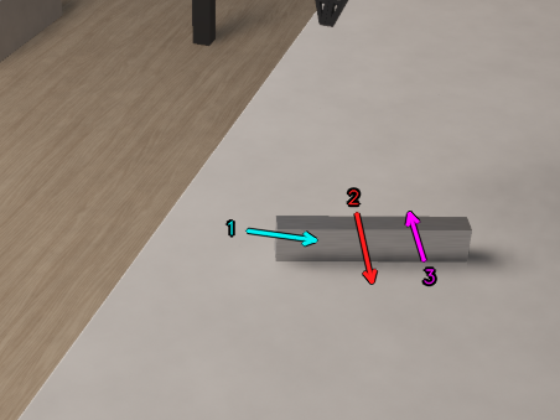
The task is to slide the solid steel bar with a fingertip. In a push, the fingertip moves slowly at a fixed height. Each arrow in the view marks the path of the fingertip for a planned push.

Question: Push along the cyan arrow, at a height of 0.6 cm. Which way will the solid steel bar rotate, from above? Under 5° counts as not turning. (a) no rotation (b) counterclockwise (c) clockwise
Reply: a
